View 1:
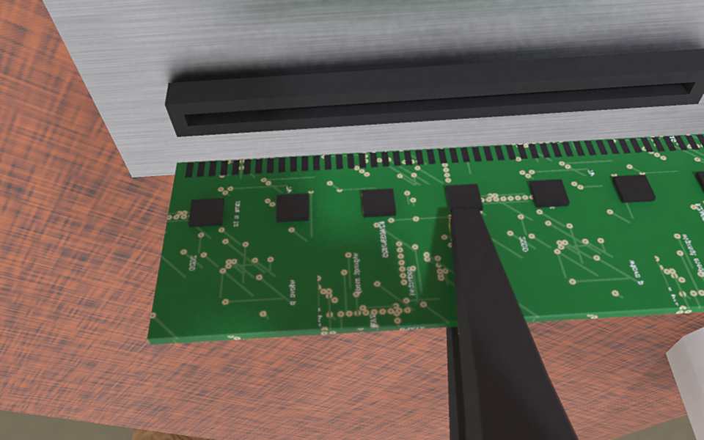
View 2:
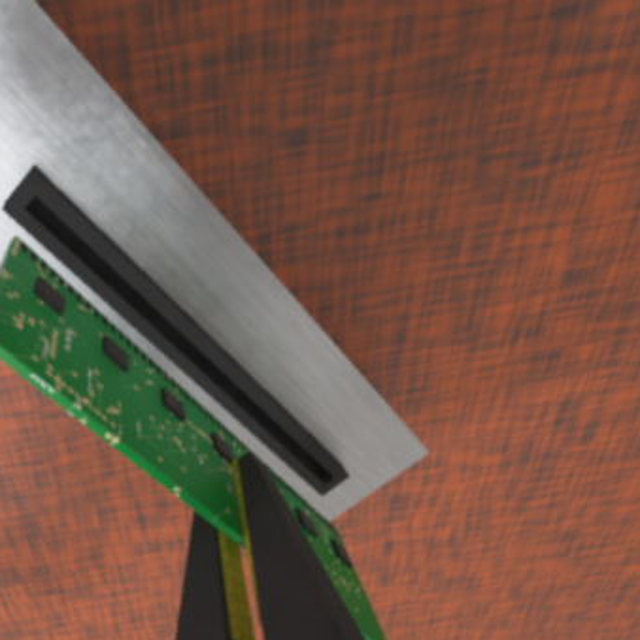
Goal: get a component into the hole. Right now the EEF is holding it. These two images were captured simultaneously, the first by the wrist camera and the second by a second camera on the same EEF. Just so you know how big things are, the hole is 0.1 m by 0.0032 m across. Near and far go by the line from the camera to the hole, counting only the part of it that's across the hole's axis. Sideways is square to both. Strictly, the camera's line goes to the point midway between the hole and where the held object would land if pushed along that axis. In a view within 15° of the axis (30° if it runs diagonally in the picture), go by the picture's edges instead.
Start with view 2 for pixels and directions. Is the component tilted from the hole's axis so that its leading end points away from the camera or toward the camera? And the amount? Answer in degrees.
toward, 1.1 deg

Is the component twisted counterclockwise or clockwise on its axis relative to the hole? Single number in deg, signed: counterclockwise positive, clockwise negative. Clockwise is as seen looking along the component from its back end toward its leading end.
-1.1

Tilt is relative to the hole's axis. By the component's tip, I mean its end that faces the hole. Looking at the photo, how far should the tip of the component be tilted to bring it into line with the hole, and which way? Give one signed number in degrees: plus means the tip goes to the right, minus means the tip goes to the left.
-3.6°

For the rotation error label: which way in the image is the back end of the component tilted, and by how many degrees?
Left, 3.6°

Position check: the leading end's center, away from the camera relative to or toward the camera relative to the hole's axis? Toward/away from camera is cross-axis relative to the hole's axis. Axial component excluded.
away

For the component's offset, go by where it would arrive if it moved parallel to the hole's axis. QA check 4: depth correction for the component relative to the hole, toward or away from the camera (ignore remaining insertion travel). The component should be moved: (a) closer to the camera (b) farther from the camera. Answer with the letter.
a
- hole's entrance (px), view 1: (438, 104)
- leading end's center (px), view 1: (455, 149)
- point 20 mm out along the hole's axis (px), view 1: (453, 183)
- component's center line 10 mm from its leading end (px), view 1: (465, 191)
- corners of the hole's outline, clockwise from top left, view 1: (189, 114), (690, 82), (683, 94), (193, 125)
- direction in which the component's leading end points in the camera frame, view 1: [-0.05, -0.77, 0.63]
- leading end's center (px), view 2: (205, 413)
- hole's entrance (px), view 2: (207, 367)
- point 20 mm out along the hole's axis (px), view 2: (227, 413)
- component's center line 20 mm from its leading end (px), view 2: (221, 475)
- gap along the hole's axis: 15.6 mm
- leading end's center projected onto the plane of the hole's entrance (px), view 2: (192, 377)
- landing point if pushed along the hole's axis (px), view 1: (443, 88)
